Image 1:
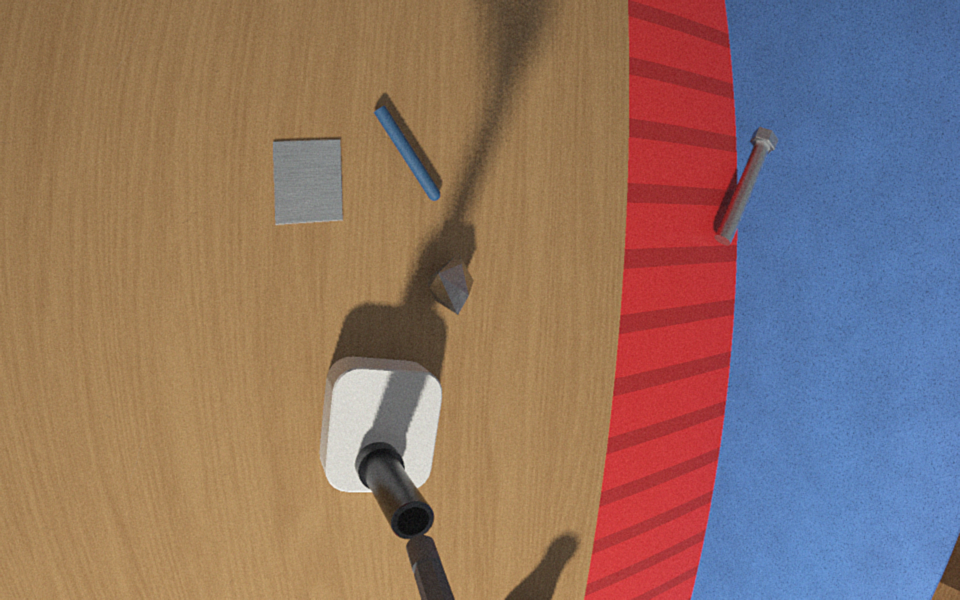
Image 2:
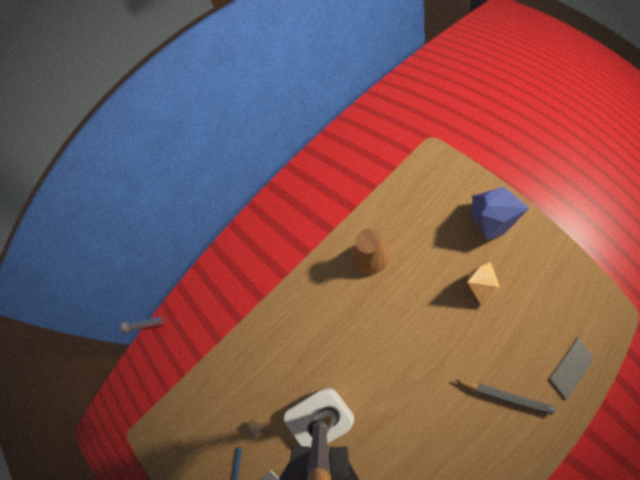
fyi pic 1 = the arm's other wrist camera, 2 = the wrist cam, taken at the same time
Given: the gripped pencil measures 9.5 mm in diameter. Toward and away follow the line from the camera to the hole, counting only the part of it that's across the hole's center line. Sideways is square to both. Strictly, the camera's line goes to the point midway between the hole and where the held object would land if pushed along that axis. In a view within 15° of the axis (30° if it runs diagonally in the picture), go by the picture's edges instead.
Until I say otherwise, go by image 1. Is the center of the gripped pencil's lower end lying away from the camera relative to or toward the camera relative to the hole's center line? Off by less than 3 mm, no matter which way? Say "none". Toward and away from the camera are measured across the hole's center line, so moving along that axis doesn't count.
Away
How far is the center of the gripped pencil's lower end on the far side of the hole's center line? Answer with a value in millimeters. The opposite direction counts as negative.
4.7
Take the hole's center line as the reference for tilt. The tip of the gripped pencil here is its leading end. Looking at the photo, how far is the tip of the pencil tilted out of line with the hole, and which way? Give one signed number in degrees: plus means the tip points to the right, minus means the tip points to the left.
11°
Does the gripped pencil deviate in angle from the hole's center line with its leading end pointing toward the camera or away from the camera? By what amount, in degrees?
Toward, 8 deg
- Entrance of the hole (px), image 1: [413, 521]
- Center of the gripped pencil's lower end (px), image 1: [419, 543]
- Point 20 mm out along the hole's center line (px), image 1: [434, 554]
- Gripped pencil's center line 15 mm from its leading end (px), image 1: [430, 576]
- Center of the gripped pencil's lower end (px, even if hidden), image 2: [320, 427]
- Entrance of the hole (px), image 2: [316, 429]
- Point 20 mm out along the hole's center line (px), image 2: [309, 437]
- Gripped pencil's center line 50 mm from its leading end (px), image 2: [319, 446]
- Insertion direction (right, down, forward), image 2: [0.23, 0.38, 0.90]
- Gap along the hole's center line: 5.7 mm
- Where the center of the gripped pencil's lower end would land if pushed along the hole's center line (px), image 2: [322, 425]
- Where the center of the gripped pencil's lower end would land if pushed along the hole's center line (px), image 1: [413, 534]
